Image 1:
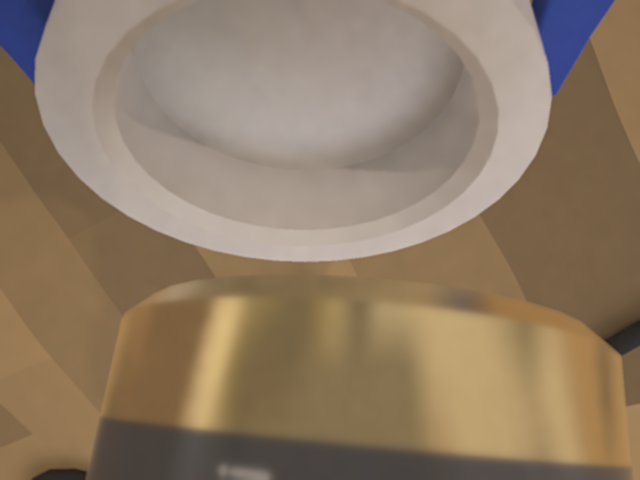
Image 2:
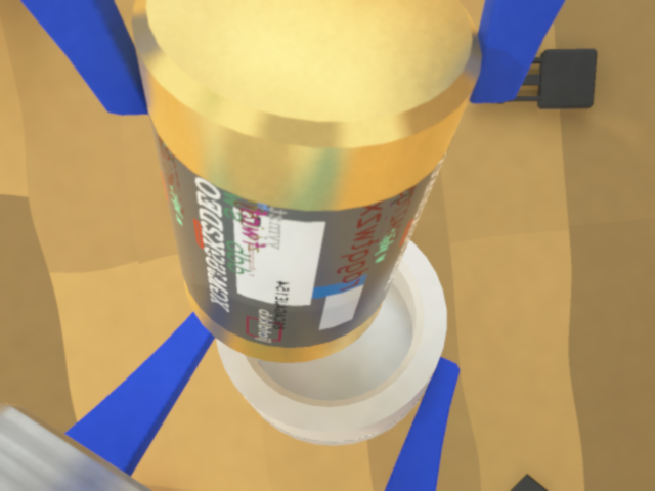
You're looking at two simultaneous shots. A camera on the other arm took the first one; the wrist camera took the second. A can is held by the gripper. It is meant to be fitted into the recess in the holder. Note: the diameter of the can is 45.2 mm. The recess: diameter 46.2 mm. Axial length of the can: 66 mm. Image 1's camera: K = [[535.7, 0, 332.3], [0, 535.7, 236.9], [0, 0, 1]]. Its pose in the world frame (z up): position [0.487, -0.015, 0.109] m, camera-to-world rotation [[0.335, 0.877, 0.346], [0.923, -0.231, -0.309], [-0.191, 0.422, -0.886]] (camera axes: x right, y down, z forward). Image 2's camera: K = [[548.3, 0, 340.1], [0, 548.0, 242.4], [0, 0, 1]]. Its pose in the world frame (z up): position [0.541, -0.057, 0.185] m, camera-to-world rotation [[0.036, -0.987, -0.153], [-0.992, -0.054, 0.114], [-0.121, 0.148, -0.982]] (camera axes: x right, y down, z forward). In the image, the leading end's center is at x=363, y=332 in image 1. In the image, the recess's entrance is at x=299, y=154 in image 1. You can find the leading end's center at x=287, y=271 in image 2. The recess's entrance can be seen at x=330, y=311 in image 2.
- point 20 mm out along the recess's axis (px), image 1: x=295, y=296
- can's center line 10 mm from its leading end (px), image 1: x=356, y=439
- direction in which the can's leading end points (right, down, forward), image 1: [0.09, -0.94, 0.33]
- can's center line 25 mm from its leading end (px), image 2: x=294, y=204
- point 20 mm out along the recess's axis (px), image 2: x=325, y=280
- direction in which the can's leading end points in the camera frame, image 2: [-0.13, 0.55, 0.82]
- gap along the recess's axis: 26 mm
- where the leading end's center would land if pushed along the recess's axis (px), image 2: x=299, y=312
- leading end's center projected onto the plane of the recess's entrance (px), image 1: x=356, y=132
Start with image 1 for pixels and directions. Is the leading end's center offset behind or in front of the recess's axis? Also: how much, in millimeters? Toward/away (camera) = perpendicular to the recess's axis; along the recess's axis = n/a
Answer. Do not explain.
4 mm in front
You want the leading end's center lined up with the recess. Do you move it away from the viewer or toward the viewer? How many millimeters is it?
4 mm away
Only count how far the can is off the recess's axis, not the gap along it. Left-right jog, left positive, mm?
7 mm
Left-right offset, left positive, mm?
-7 mm
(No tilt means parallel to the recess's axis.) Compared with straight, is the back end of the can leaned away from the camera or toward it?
Away from the camera
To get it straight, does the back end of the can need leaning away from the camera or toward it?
Toward the camera
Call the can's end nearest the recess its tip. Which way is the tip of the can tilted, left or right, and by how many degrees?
Right, 6 degrees
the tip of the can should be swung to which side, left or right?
left
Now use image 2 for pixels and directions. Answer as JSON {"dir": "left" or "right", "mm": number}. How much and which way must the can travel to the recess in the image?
{"dir": "right", "mm": 8}
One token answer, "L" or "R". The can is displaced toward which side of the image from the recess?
L
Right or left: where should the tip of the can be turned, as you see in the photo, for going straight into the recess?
right
